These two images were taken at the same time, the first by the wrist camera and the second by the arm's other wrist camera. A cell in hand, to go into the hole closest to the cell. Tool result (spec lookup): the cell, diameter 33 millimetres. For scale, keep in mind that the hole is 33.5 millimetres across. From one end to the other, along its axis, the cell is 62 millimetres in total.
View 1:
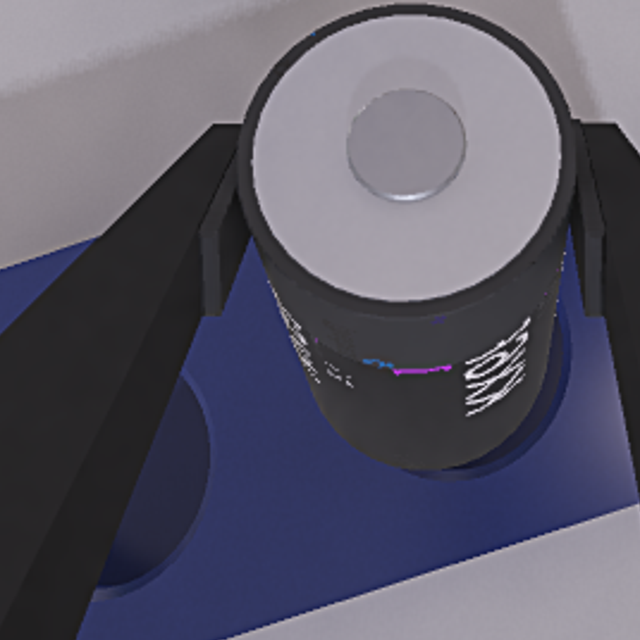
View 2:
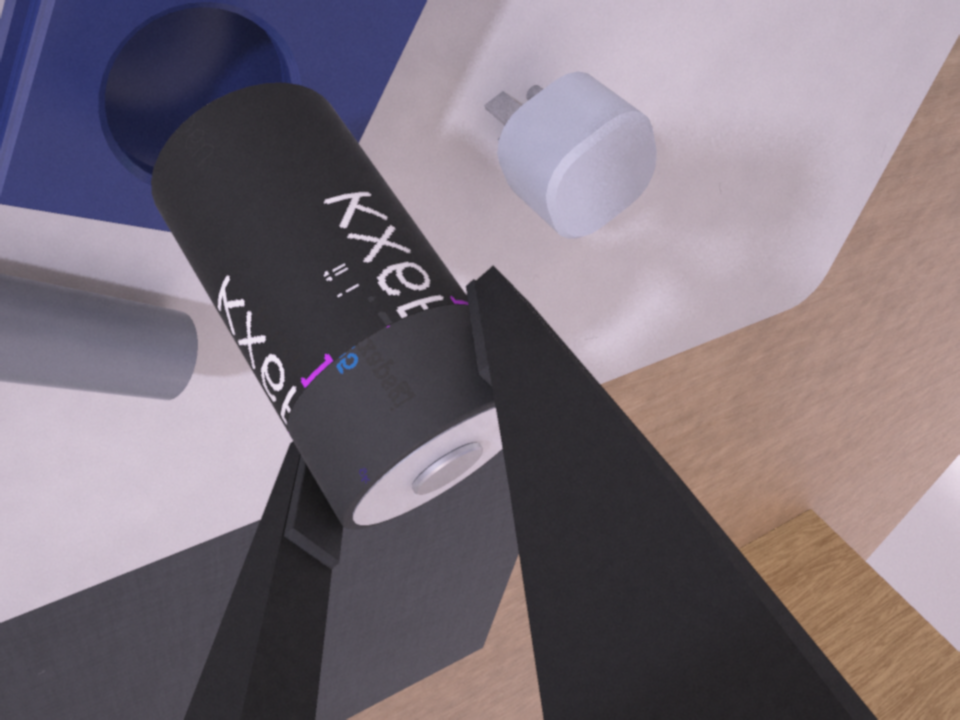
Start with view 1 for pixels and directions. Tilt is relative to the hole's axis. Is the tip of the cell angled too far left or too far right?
Too far left

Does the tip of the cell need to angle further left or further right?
Further right

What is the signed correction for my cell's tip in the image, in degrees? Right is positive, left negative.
8°

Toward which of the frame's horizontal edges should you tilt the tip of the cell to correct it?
Toward the top edge

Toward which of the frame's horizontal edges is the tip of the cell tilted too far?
Toward the bottom edge

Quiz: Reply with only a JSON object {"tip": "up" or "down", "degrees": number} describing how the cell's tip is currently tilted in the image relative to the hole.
{"tip": "down", "degrees": 14}
